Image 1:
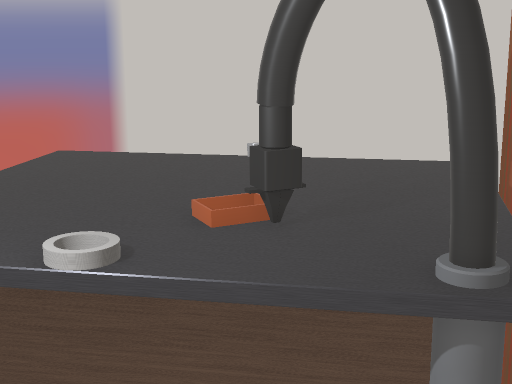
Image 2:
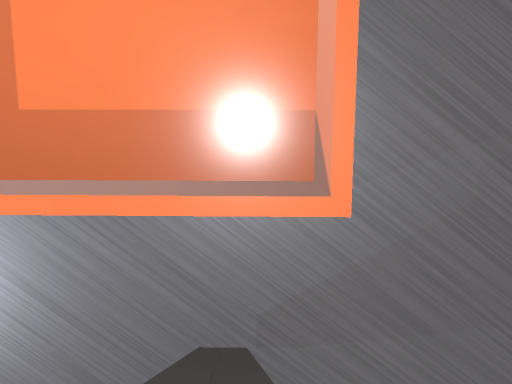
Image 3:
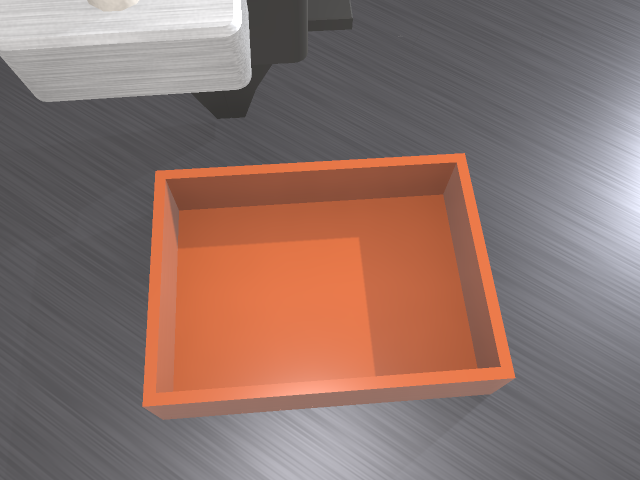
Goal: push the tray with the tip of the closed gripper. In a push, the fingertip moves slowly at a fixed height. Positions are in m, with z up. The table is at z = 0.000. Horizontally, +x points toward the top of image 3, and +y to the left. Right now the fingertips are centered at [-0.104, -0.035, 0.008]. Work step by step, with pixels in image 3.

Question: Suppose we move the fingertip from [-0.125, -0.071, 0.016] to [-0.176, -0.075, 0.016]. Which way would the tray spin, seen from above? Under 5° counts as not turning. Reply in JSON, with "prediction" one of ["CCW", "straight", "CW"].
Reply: Center of mass: [320, 285]
Path: [310, 140] to [320, 249]
Looking along the push, its line passes 0.001 m left of the center of mass.
That leaves almost no lever to turn it.
Answer: {"prediction": "straight"}
